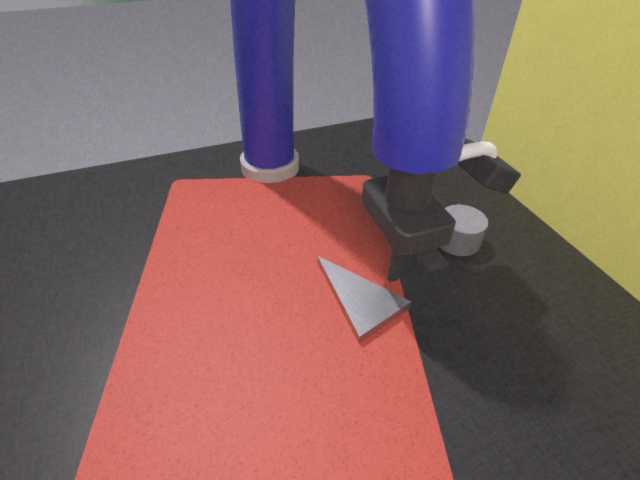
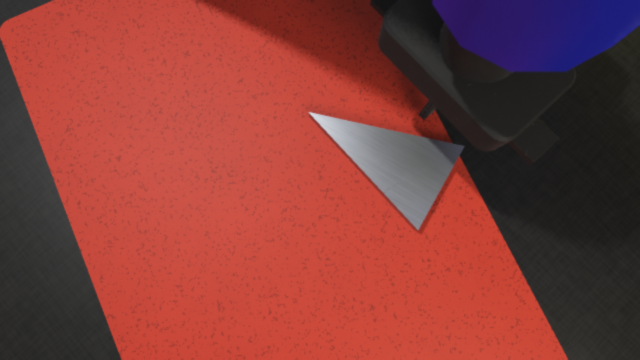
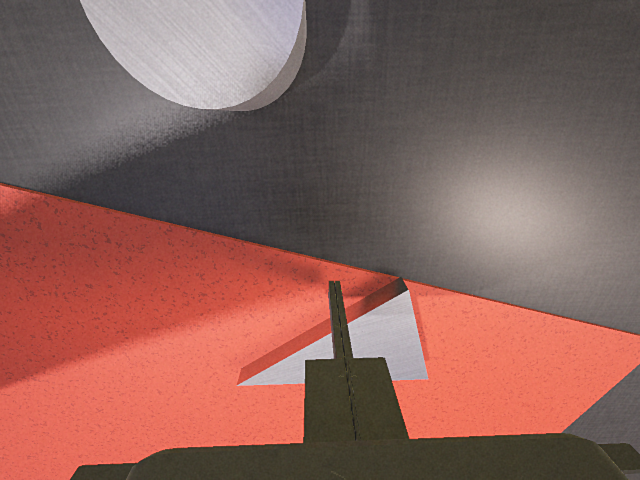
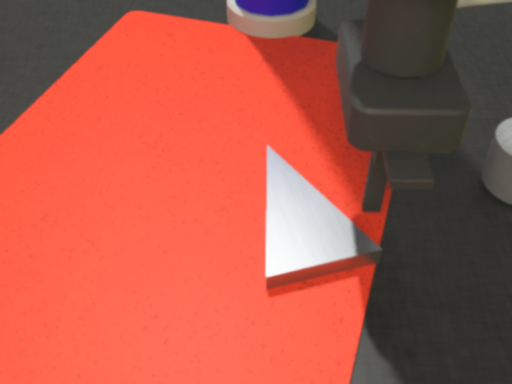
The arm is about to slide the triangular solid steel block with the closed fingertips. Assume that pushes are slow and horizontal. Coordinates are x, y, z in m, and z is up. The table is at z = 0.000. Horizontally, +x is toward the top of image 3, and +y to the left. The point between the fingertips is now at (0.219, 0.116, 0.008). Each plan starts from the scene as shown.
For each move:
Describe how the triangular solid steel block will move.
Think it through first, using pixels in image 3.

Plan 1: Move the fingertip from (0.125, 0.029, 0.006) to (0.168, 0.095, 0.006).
Center of mass: (353, 347)
Path: (452, 394) to (364, 352)
Looking along the push, its line passes 0.001 m left of the center of mass.
The fingertip meets that side 56° from head-on, so it slides along it, and the force ends up right of the center of mass.
That turns it counterclockwise.
Answer: It slides, and turns counterclockwise by about 20° (seen from above).

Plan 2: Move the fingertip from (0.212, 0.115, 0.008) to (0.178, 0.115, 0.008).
Center of mass: (353, 347)
Path: (333, 299) to (333, 345)
Looking along the push, its line passes 0.013 m right of the center of mass.
Pushing on the right turns it counterclockwise.
Answer: It slides, and turns counterclockwise by about 20° (seen from above).

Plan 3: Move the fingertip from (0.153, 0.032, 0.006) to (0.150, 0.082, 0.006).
Center of mass: (353, 347)
Path: (456, 366) to (382, 371)
Looking along the push, its line passes 0.025 m left of the center of mass.
Pushing on the left turns it clockwise.
Answer: It slides, and turns clockwise by about 20° (seen from above).

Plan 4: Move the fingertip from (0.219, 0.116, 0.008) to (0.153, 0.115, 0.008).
Center of mass: (353, 347)
Path: (333, 288) to (332, 373)
Looking along the push, its line passes 0.013 m right of the center of mass.
Pushing on the right turns it counterclockwise.
Answer: It slides, and turns counterclockwise by about 35° (seen from above).

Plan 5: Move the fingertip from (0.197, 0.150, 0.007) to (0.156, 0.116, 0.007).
Center of mass: (353, 347)
Path: (273, 321) to (330, 369)
Looking along the push, its line passes 0.022 m right of the center of mass.
Pushing on the right turns it counterclockwise.
Answer: It slides, and turns counterclockwise by about 35° (seen from above).
